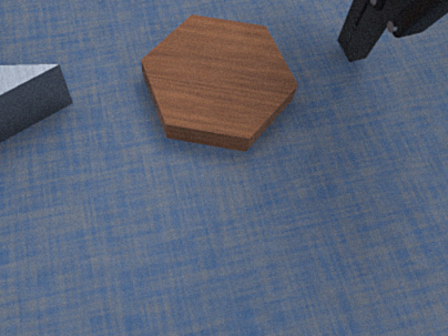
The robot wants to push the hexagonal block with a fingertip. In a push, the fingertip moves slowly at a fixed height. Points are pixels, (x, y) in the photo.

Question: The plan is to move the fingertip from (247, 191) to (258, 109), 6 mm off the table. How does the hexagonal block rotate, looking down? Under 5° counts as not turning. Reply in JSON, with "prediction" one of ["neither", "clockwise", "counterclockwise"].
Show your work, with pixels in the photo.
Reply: In the photo, it goes mostly up.
The center of mass is at (217, 80).
The push's line passes right of the center of mass.
Pushing up, right of the center of mass, turns it counterclockwise.
Answer: {"prediction": "counterclockwise"}
